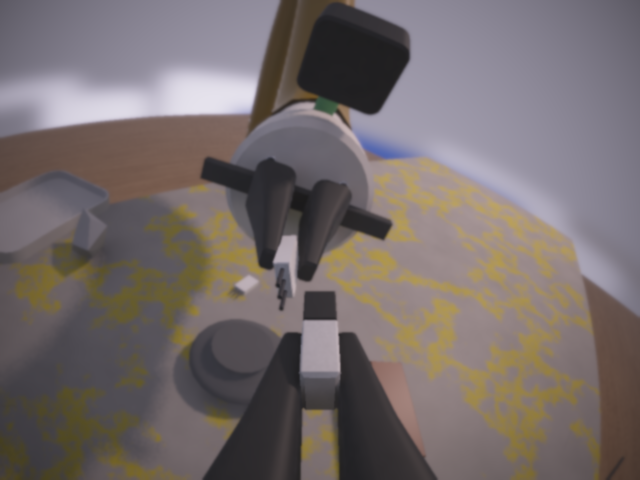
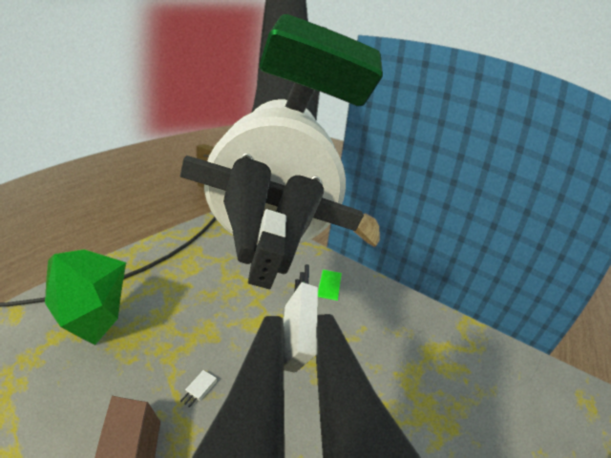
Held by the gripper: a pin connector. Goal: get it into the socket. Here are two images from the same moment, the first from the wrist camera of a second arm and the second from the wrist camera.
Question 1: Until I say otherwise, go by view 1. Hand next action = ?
Tilt the pin connector's rear end 2° left and 9° to the near side, pivoting on its tip. Roll it 4° counterclockwise, as seen from its rear end. Move the pin connector 11 mm right and 3 mm to the far side. Then push it straight in.

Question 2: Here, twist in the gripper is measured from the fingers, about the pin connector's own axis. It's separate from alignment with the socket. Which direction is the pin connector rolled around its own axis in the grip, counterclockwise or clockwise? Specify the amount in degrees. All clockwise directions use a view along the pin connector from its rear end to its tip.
Clockwise, 25°
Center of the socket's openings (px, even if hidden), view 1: (319, 311)
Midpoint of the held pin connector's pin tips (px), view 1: (279, 297)
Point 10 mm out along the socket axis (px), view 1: (319, 287)
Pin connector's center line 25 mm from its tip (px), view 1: (289, 256)
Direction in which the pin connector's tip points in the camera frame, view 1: [-0.02, 0.37, -0.93]
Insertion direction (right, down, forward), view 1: [0.00, 0.51, -0.86]
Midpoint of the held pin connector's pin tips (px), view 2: (302, 273)
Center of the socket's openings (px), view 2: (265, 270)
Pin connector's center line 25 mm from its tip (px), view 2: (297, 348)
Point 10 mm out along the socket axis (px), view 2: (262, 293)
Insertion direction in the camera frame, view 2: [-0.04, -0.51, 0.86]
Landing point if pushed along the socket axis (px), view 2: (301, 270)
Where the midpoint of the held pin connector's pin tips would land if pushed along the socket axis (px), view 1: (278, 300)
